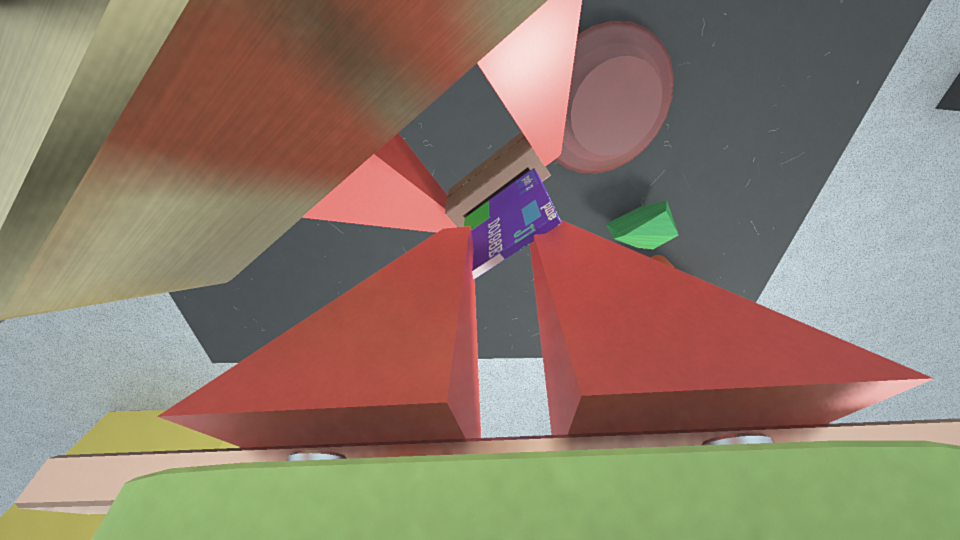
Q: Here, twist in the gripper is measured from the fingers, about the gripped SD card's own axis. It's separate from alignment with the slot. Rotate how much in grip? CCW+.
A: -32°
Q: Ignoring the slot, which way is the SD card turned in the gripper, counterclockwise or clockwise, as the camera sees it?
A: It's turned counterclockwise in the gripper.
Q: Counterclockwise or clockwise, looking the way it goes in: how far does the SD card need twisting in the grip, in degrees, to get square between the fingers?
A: clockwise, 32 degrees
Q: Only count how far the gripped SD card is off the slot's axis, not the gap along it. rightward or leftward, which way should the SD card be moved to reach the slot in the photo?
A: leftward
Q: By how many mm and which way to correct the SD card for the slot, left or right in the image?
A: 0.9 mm left
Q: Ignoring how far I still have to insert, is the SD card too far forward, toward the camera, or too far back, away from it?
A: It's too far forward.
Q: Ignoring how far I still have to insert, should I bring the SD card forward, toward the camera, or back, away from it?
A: I should bring it back.
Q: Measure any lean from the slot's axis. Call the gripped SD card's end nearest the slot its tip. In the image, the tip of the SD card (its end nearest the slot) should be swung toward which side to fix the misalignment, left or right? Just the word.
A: left
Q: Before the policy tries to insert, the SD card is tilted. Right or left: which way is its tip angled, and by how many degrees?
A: Right, 2 degrees
